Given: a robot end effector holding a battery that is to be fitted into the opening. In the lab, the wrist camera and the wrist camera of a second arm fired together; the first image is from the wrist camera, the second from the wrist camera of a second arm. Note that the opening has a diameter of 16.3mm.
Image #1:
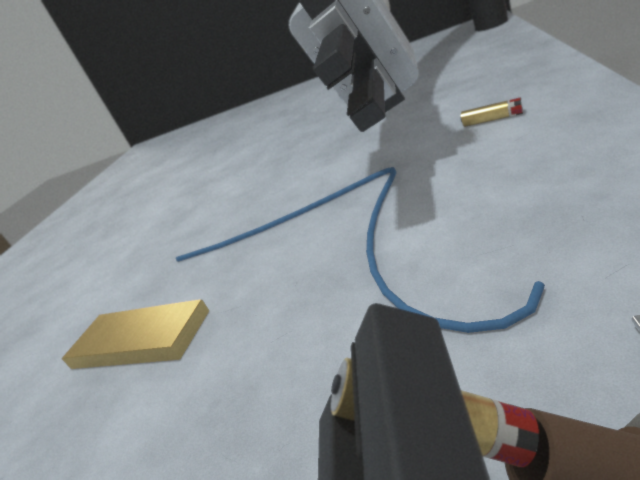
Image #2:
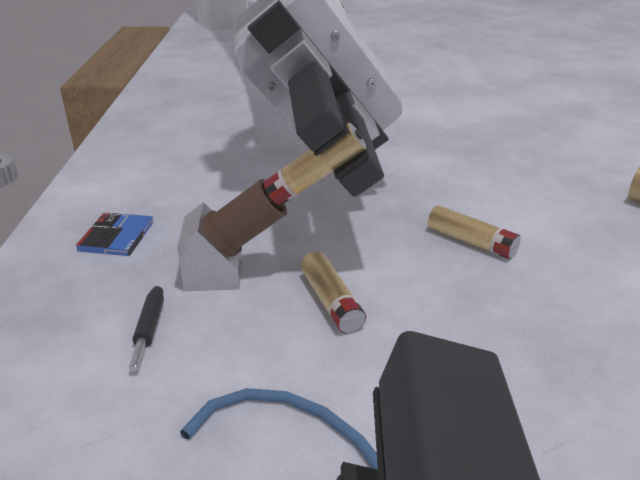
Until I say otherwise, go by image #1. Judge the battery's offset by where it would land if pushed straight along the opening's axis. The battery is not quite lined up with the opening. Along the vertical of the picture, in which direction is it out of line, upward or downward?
Upward
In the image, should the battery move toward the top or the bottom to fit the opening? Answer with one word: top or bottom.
bottom
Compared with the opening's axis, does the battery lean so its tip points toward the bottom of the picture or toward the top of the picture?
down
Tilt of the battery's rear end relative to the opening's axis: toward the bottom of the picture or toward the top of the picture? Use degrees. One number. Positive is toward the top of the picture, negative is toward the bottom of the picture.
1.8
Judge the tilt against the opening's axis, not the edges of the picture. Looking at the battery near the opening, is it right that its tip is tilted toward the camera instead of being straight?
Yes
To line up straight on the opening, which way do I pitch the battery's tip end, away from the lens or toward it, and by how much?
Away from the lens, 2.0°
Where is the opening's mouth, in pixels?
(527, 450)
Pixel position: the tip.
(523, 437)
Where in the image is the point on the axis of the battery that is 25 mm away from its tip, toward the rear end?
(432, 411)
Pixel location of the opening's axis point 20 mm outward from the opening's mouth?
(455, 433)
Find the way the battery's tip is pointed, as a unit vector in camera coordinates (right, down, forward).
[0.96, 0.29, 0.05]
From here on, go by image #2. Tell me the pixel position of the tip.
(272, 193)
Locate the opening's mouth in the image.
(273, 197)
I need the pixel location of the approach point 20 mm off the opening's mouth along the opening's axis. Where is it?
(305, 174)
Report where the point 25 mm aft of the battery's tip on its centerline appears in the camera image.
(314, 165)
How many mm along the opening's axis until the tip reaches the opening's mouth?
2 mm
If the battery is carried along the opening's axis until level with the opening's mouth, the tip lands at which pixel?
(269, 195)
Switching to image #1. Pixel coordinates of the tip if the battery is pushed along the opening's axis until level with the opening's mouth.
(529, 439)
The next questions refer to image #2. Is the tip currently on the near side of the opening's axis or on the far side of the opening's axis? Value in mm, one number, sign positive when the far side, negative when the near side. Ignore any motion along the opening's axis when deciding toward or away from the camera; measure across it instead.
-3
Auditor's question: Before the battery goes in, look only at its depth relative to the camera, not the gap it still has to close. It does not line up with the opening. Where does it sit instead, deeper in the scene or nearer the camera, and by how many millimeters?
Nearer the camera, 3 mm
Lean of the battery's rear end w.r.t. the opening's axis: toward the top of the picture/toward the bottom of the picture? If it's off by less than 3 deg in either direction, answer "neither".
neither
